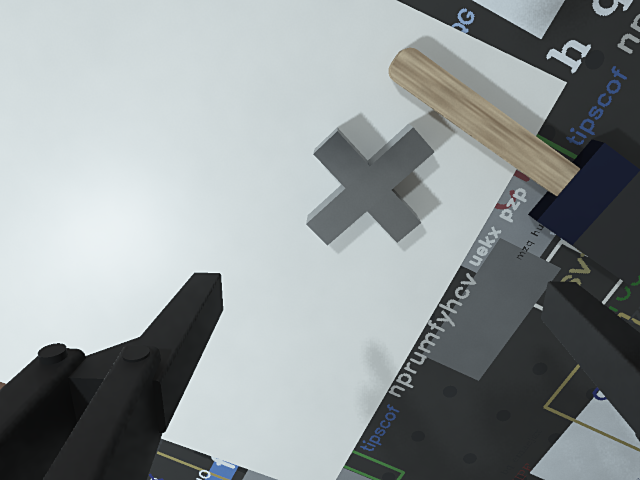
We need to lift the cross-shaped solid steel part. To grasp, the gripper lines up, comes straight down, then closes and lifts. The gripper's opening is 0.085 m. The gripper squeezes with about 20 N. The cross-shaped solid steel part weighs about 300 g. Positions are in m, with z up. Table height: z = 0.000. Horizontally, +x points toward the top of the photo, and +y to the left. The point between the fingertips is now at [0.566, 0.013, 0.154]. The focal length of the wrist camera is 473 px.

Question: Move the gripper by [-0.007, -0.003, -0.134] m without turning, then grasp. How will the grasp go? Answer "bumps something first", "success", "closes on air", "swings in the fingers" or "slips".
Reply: closes on air

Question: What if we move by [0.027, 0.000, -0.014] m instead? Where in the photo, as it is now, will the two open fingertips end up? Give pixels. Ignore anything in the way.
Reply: [227, 182] and [537, 188]

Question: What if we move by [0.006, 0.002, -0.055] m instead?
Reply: [248, 213] and [478, 218]
